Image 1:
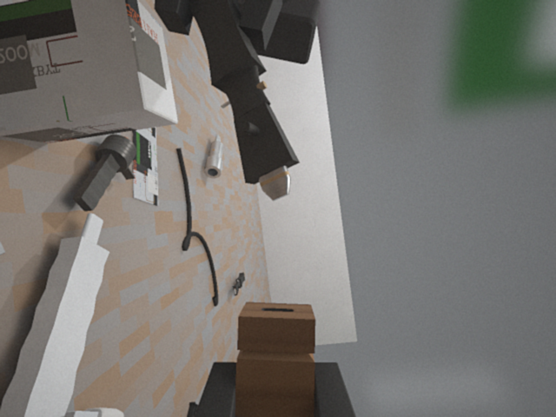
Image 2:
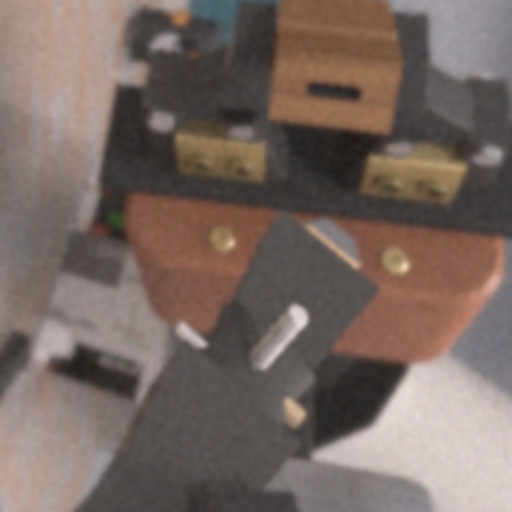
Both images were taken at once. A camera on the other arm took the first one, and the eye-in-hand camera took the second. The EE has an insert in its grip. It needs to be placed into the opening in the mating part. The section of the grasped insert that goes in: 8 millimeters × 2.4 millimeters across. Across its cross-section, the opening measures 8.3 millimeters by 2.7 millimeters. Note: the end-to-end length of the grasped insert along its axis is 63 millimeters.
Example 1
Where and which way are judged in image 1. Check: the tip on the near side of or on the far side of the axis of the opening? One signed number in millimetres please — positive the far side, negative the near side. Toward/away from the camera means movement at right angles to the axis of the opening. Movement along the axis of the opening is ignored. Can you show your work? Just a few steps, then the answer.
Image 1: tip at (280, 197), opening at (277, 309)
Image 2: tip at (338, 232), opening at (334, 91)
Let g be the gap along the axis, d the offset away from image 1's camera, and s the offset to the right in image 1
s ≈ 0.0 mm
In image 1 it looks 26.0 mm out along the axis: 0.96 g + 0.29 d = 26.0
In image 2 it looks 17.2 mm out along the axis: 0.5 g - 0.85 d + 0.14 s = 17.2
Solving: g = 28.2 mm, d = -3.7 mm
Answer: -3.7
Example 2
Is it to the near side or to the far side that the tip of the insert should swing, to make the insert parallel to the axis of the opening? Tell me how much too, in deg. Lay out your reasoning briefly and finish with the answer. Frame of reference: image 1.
If it were straight, the insert would be seen about 96° from end-on
It's seen about 101° from end-on
Its back end leans 101 - 96 = 5° to the far side, so its tip points to the near side
Answer: 5° to the far side
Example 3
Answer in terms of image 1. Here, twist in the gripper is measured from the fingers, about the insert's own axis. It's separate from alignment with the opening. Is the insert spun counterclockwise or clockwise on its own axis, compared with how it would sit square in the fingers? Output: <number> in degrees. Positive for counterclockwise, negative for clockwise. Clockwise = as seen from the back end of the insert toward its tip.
-28
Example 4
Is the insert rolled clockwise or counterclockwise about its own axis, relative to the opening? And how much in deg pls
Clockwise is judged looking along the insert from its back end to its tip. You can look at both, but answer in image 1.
24° clockwise
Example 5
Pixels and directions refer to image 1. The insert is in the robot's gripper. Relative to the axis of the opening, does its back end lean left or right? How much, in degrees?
20° left
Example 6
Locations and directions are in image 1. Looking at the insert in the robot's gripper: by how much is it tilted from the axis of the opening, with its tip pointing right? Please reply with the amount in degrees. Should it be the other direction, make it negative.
20
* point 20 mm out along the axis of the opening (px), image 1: (280, 230)
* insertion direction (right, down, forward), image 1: [-0.03, 1.00, -0.06]
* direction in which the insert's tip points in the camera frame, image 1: [0.32, 0.93, -0.16]
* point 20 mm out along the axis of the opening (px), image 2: (339, 169)
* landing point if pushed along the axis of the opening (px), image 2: (331, 111)
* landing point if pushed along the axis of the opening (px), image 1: (277, 314)
